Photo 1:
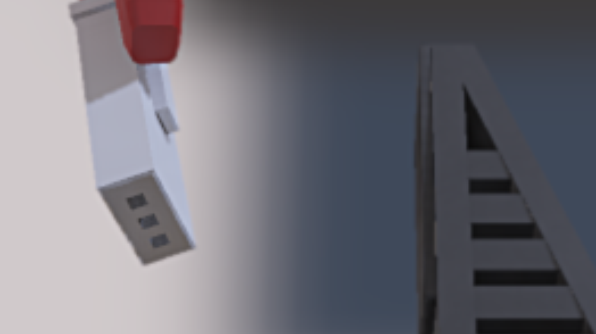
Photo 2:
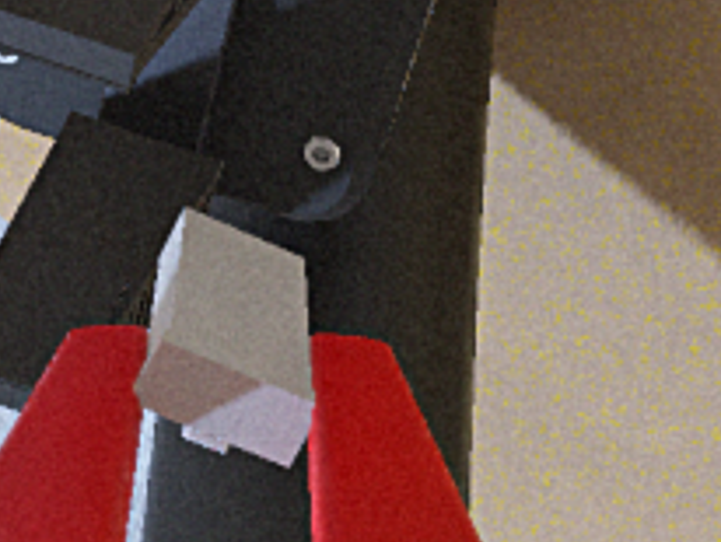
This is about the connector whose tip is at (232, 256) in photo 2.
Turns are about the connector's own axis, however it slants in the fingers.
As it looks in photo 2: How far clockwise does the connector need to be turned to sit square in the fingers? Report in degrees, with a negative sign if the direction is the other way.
-23
